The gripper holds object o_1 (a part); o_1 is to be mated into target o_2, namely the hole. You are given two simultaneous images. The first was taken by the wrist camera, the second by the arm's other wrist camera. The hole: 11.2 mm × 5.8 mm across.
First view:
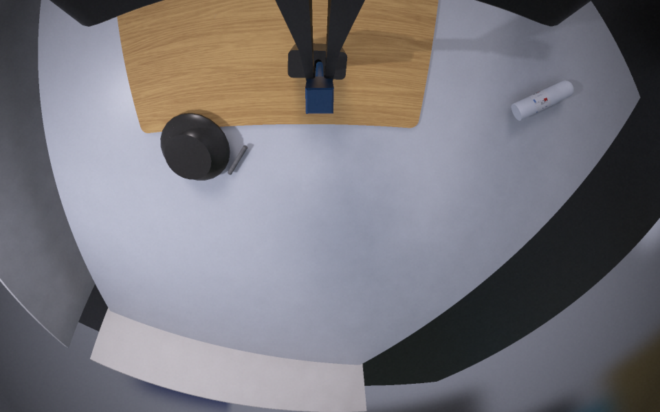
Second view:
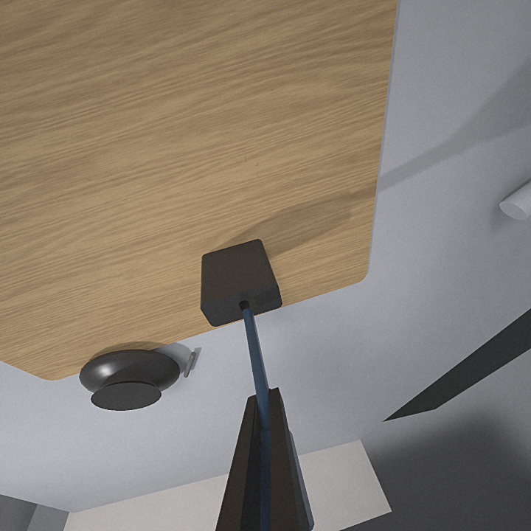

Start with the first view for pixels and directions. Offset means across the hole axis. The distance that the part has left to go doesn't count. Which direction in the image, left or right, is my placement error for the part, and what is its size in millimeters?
Right, 1.2 mm
